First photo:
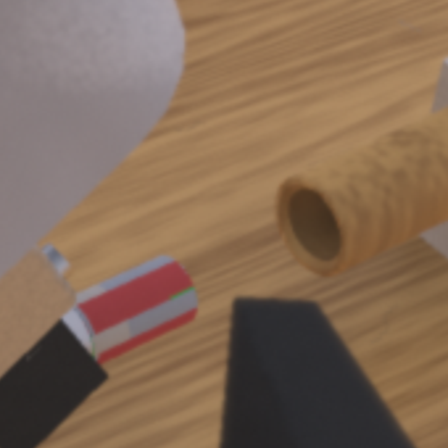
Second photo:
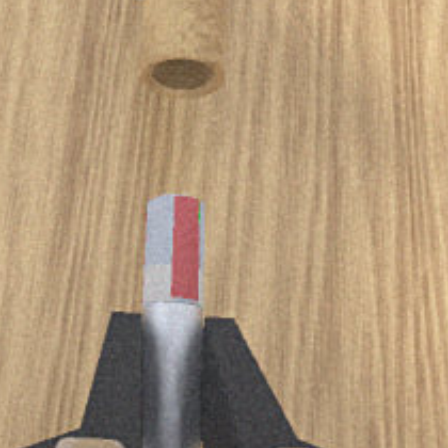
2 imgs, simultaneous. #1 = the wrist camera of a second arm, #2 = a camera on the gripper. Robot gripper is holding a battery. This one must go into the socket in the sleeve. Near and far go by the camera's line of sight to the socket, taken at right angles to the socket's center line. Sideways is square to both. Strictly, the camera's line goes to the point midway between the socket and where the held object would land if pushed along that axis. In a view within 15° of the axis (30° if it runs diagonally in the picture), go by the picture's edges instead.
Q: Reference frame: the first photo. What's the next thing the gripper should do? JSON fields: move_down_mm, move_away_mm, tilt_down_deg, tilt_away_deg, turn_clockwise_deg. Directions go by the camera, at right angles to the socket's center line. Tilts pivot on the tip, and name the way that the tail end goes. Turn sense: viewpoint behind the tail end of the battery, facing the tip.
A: {"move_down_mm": 0.1, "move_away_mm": -0.3, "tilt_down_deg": 0, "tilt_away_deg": 0, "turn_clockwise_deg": 0}
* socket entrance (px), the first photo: [309, 227]
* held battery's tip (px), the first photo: [176, 288]
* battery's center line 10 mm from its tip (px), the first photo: [123, 313]
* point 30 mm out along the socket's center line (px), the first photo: [157, 297]
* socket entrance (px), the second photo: [182, 79]
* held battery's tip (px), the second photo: [176, 204]
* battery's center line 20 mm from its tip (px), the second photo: [172, 313]
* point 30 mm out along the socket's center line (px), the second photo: [177, 223]
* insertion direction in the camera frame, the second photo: [0.05, -0.93, 0.36]
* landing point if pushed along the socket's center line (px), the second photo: [180, 79]
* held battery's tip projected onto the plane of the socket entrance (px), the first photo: [307, 227]
